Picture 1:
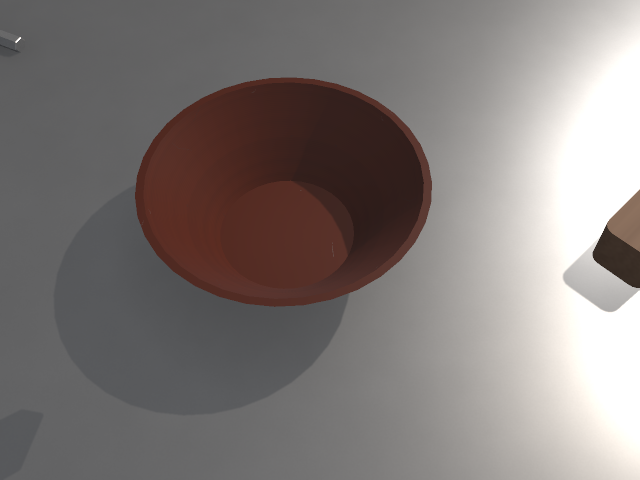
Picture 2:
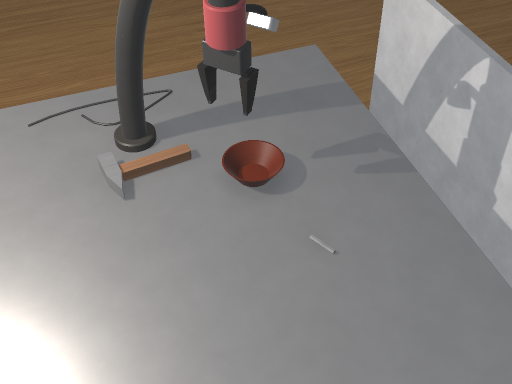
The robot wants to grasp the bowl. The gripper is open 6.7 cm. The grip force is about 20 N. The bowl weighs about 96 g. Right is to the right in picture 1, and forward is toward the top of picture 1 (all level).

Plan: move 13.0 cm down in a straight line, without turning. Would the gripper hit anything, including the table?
No.
